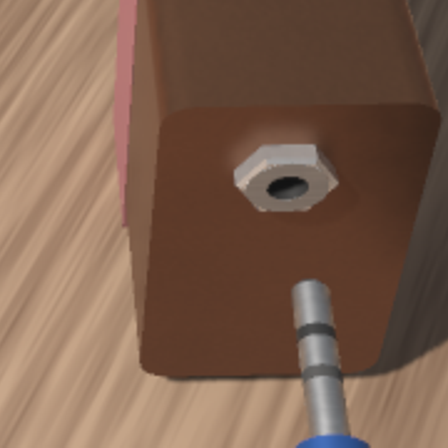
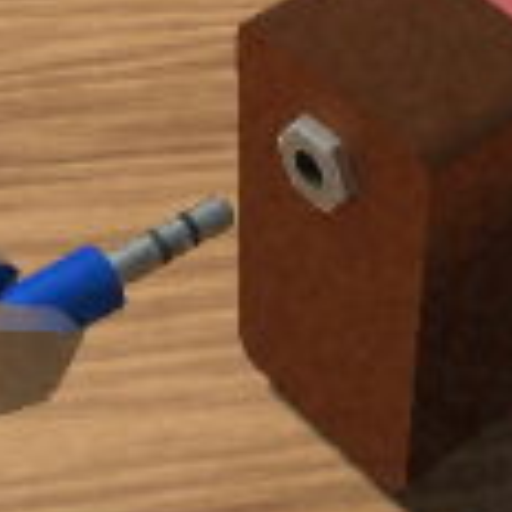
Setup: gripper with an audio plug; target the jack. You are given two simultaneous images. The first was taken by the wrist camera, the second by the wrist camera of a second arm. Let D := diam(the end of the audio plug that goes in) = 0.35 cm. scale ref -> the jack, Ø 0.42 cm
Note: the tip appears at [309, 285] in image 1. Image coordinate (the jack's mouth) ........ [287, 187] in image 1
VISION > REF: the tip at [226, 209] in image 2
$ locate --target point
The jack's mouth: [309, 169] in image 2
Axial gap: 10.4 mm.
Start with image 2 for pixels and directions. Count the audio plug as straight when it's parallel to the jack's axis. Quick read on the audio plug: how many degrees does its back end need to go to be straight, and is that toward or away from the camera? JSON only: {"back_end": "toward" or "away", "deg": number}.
{"back_end": "toward", "deg": 2}

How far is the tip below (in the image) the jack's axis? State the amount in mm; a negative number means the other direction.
-0.9

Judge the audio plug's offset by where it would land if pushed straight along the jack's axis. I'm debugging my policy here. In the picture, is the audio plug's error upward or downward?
Upward

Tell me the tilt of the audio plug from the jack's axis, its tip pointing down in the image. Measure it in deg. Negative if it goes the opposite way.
2

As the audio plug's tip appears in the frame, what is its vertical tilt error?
Tip tilted down

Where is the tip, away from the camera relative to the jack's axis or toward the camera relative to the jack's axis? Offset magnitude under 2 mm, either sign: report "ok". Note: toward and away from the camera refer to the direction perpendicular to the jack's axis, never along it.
ok

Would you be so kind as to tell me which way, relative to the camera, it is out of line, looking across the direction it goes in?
Toward the camera
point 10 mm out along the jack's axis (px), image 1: [306, 290]
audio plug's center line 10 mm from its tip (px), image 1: [325, 402]
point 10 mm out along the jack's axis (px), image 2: [229, 217]
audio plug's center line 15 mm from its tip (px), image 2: [94, 281]
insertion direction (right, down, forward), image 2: [0.73, -0.46, 0.51]
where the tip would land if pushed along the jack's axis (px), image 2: [309, 158]
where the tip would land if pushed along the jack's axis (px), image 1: [289, 179]
